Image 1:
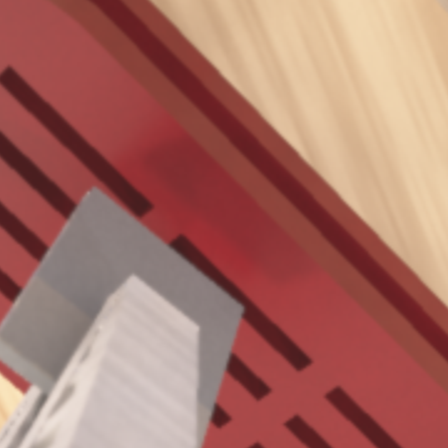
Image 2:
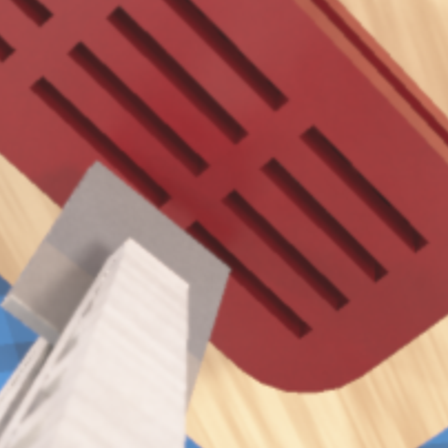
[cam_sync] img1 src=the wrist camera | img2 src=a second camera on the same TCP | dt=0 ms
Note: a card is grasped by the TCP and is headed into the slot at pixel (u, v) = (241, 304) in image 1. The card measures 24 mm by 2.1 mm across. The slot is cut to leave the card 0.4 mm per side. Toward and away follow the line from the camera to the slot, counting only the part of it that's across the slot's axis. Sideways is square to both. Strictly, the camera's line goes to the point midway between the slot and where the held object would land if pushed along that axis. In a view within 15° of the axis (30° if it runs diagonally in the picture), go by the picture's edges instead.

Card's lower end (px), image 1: [165, 252]
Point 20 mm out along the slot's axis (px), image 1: [205, 401]
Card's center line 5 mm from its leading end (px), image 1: [155, 273]
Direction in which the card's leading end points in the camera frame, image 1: [0.05, -0.38, 0.92]
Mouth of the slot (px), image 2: [102, 143]
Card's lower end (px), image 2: [160, 219]
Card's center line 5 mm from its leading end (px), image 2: [151, 238]
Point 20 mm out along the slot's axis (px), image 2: [61, 214]
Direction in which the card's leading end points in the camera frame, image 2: [0.05, -0.38, 0.92]
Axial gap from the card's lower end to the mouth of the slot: 4.0 mm
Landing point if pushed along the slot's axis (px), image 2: [165, 205]
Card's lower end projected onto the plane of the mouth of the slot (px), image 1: [174, 236]
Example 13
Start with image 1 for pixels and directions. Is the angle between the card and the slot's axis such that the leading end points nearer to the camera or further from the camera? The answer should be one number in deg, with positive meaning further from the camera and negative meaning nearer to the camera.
1
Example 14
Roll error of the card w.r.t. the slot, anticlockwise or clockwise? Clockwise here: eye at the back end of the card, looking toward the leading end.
Anticlockwise
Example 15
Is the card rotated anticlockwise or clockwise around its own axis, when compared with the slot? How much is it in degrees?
Anticlockwise, 5 deg
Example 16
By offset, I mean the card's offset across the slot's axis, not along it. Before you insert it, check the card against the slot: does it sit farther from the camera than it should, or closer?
Closer
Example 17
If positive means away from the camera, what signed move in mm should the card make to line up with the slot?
+5.5 mm
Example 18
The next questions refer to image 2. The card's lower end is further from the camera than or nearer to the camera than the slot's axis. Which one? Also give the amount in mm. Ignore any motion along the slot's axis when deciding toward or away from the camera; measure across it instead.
Further, 4.9 mm
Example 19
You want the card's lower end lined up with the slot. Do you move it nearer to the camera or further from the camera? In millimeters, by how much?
Nearer, 4.9 mm
